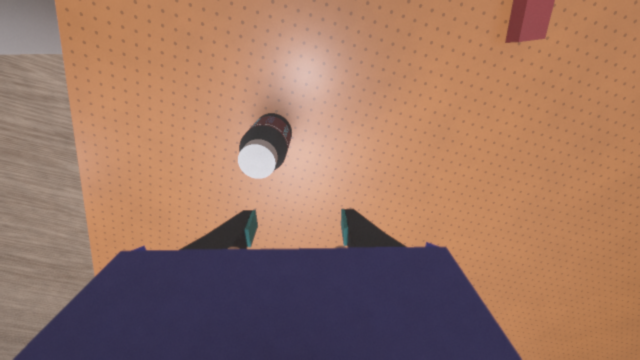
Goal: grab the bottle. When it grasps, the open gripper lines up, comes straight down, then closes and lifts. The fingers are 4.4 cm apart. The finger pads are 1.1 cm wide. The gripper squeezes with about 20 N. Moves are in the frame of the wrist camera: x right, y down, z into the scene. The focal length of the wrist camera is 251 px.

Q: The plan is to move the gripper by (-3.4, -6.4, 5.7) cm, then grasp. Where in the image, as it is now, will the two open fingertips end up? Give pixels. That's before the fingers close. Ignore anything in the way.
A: (231, 121) and (289, 120)

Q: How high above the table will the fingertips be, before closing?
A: 6.7 cm

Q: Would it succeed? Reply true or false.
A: false
